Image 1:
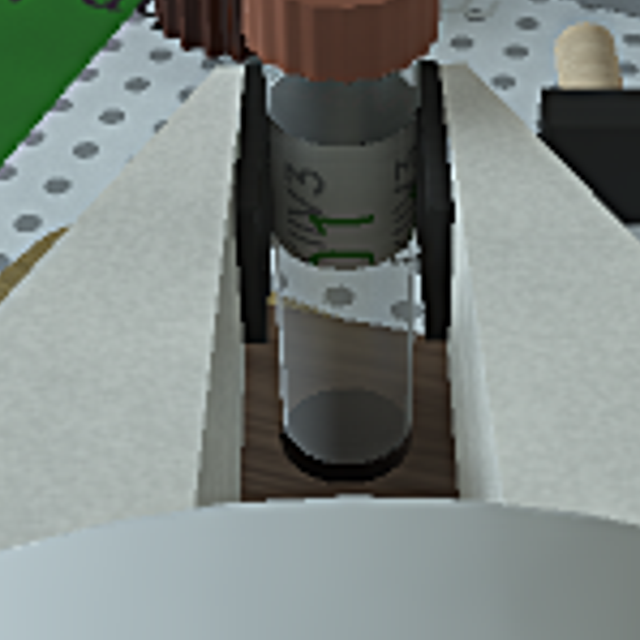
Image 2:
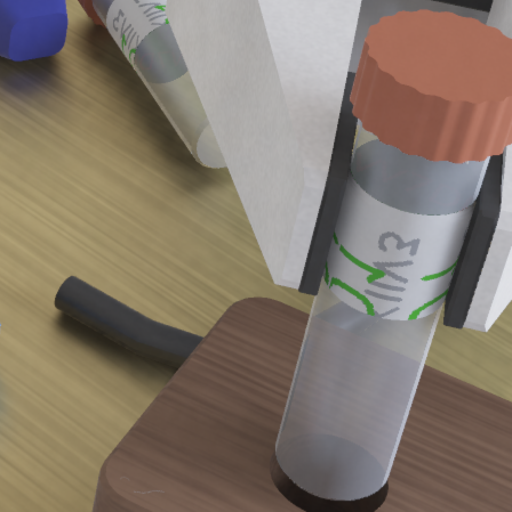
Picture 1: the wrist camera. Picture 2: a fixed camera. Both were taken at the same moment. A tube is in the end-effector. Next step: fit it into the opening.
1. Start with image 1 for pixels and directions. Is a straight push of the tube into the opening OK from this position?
Yes. It's lined up and straight, so guide it straight in.
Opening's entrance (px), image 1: (346, 434)
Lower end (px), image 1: (347, 422)
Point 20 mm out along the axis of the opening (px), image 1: (343, 318)
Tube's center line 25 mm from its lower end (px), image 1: (345, 271)
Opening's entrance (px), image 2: (328, 475)
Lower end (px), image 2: (330, 463)
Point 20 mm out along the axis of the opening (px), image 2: (360, 366)
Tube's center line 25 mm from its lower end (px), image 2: (371, 322)
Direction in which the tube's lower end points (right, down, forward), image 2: [-0.11, 0.78, 0.61]
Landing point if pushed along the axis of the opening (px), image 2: (327, 475)
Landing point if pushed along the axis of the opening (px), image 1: (348, 434)
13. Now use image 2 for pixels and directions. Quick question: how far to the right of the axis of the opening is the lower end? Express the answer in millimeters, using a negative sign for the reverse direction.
-0.2
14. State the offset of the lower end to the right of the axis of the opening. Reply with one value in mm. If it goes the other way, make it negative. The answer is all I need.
-0.2
